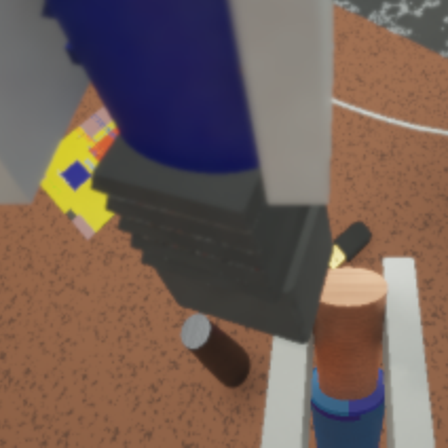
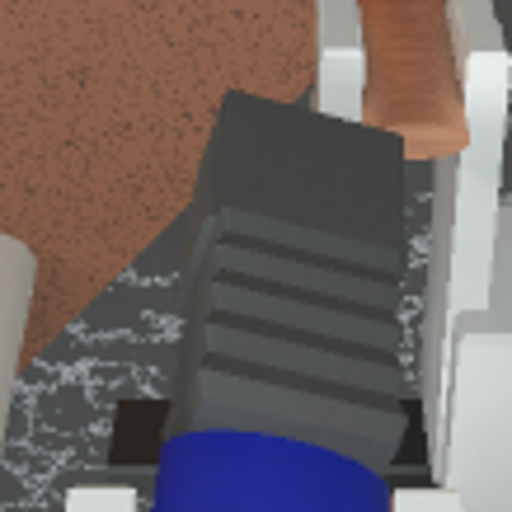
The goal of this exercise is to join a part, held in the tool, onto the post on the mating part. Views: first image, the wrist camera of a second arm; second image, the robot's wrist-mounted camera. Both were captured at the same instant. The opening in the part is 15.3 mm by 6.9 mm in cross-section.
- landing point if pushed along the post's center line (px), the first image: (259, 281)

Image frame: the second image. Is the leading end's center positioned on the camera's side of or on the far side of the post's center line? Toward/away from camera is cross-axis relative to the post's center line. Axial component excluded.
camera's side
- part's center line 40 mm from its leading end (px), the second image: (279, 429)

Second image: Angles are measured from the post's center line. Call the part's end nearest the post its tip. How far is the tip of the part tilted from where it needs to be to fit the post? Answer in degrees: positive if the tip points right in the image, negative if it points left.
+3.4°

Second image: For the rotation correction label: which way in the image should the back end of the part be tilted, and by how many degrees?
Right, 3.4°
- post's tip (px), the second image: (417, 141)
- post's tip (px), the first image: (347, 286)
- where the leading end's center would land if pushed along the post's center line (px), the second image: (299, 136)
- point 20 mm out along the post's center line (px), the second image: (433, 257)
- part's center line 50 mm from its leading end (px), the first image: (191, 102)
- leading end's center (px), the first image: (257, 274)
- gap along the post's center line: 0.003 m

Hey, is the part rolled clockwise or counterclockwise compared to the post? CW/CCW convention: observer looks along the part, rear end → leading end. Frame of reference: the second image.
clockwise
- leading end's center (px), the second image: (299, 153)
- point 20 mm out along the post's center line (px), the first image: (347, 235)

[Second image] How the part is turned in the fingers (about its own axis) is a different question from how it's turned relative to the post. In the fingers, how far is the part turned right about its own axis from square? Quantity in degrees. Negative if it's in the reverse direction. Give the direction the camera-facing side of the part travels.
15.4

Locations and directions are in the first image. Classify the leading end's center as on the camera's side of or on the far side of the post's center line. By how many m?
far side, 0.004 m

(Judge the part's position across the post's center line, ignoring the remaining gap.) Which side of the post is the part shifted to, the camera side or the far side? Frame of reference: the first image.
The far side, 4 mm.
